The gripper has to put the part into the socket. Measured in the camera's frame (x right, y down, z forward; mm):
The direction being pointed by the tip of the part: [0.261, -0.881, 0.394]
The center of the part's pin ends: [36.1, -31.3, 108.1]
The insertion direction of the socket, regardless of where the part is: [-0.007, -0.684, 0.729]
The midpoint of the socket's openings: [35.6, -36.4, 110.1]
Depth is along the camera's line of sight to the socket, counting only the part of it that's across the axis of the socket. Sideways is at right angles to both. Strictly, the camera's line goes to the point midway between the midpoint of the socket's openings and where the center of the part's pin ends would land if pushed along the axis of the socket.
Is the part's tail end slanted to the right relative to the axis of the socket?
No
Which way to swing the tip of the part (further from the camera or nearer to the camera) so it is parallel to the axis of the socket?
Further
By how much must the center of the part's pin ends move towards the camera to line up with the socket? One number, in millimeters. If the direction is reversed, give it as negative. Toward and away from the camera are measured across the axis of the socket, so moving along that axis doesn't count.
2.2
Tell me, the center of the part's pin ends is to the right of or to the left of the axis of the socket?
Left
